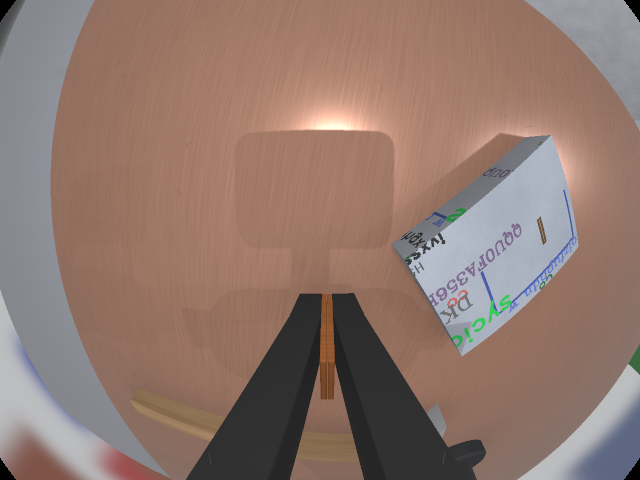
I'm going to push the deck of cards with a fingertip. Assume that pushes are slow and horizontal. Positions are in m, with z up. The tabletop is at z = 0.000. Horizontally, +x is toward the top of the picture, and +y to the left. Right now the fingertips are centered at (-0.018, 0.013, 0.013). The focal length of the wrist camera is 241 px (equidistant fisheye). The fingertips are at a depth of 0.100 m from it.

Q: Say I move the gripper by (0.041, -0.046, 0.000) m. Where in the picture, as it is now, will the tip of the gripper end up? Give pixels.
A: (442, 220)

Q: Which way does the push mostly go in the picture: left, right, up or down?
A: right

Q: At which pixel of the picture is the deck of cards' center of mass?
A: (506, 245)

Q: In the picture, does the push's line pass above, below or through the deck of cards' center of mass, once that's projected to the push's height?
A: Above it

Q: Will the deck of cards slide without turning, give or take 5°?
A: No
